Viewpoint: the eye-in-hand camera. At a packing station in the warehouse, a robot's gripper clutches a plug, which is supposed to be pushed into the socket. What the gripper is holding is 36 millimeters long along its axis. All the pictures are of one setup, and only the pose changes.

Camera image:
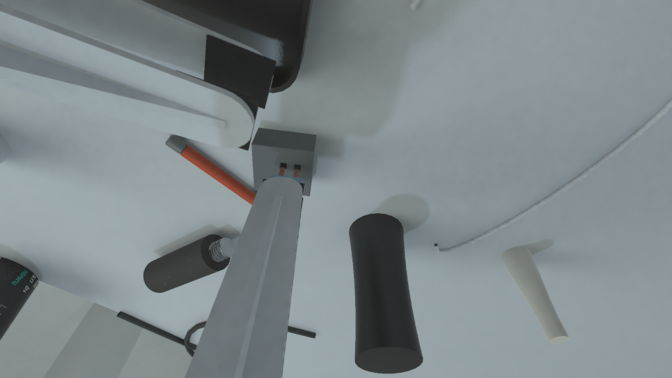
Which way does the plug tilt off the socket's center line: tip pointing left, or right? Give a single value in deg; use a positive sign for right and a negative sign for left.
0.0

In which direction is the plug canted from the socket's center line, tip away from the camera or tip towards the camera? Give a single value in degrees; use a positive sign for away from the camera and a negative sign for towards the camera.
0.0
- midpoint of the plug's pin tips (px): (289, 169)
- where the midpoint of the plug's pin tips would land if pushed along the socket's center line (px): (290, 166)
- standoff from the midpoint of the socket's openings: 2.9 mm

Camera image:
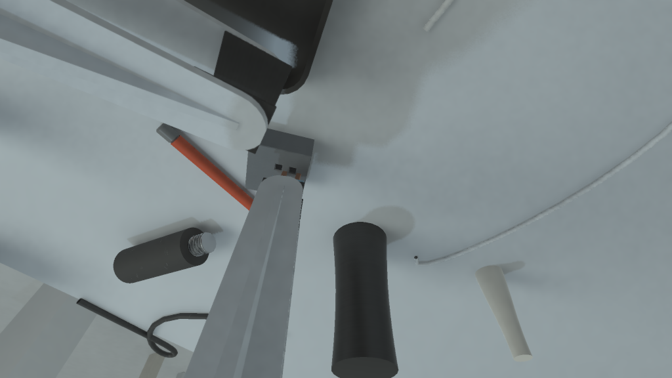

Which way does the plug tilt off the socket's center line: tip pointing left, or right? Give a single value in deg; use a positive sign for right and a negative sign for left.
+4.8

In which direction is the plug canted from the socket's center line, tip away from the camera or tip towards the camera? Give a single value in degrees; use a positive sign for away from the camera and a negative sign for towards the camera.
+5.0
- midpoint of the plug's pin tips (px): (291, 173)
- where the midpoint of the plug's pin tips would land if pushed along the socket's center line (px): (291, 173)
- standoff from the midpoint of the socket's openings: 0.6 mm

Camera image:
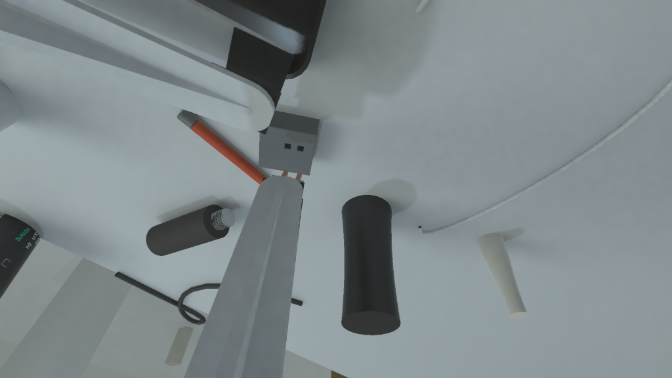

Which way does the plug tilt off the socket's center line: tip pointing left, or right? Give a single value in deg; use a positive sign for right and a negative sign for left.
+7.4

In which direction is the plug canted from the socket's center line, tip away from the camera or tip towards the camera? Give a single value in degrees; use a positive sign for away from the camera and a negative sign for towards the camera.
+7.8
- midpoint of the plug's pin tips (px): (293, 173)
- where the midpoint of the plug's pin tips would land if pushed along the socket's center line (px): (298, 149)
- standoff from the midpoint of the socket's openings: 23.2 mm

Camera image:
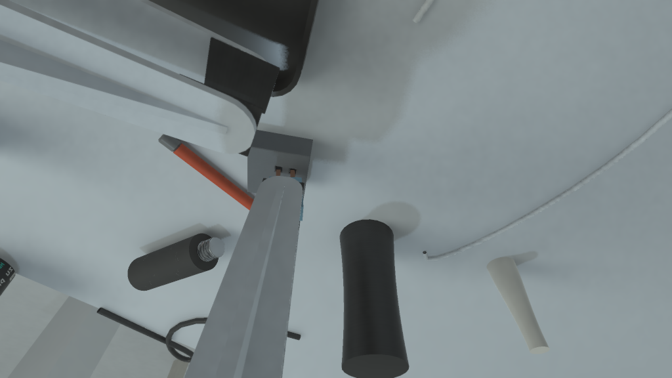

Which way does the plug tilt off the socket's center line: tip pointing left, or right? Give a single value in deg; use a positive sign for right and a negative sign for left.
-7.6

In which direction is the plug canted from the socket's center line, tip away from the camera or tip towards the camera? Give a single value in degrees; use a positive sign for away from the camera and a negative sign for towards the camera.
+4.6
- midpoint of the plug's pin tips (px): (285, 171)
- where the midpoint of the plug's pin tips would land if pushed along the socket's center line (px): (285, 170)
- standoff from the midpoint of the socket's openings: 1.0 mm

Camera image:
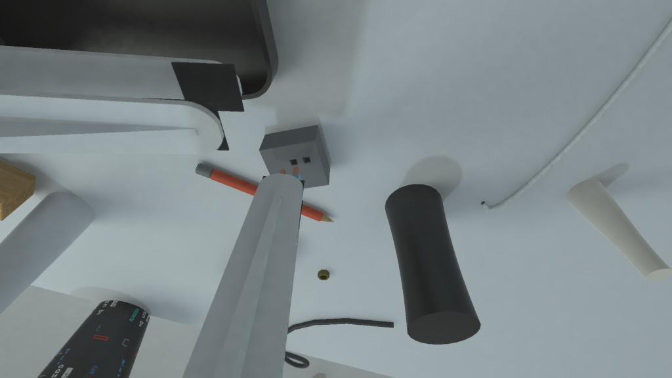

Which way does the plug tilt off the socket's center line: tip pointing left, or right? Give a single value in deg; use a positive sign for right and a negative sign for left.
0.0

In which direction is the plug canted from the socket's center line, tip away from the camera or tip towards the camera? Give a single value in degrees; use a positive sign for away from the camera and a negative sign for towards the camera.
-0.3
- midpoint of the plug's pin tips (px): (289, 169)
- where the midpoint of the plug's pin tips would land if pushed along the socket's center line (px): (292, 158)
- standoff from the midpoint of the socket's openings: 11.0 mm

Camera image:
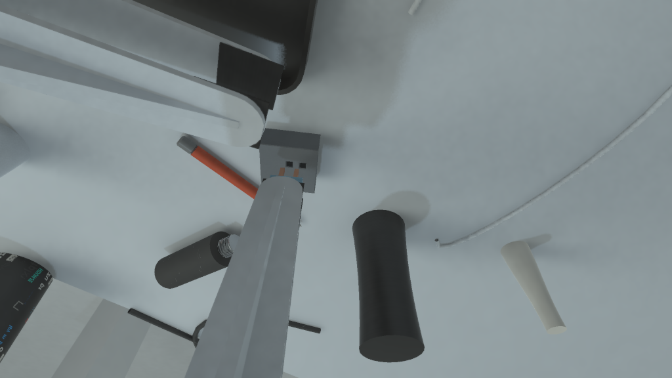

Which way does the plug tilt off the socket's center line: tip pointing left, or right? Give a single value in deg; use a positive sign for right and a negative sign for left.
0.0

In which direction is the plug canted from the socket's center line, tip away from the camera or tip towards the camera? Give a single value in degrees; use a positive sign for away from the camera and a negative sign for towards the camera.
0.0
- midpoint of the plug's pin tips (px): (289, 169)
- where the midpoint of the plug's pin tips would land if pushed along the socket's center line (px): (292, 159)
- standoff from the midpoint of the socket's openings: 10.3 mm

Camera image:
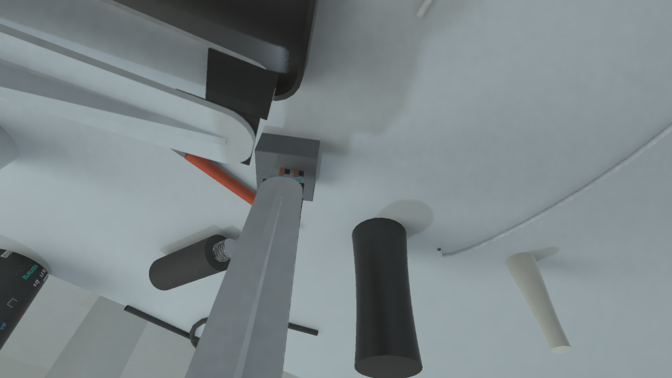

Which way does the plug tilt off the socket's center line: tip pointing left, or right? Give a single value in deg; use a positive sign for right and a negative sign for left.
-1.0

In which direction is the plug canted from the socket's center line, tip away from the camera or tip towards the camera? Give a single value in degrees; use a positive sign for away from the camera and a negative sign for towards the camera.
+1.8
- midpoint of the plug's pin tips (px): (289, 169)
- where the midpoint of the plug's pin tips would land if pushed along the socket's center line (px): (289, 169)
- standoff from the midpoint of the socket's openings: 0.3 mm

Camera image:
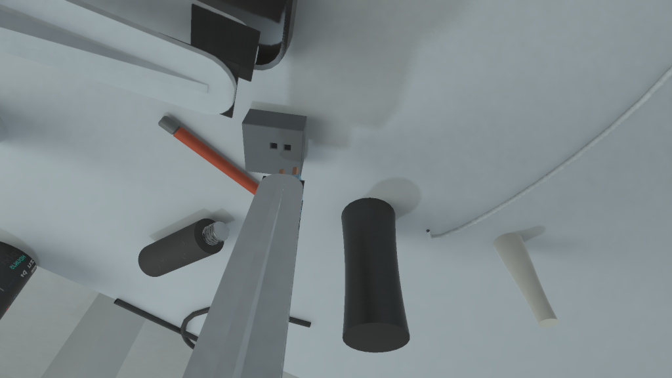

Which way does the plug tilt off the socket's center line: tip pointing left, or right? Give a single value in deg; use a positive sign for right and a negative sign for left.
-2.3

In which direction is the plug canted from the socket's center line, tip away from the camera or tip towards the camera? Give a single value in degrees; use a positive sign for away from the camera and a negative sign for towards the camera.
0.0
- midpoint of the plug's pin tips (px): (288, 169)
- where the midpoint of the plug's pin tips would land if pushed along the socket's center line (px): (291, 157)
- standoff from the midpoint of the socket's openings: 11.9 mm
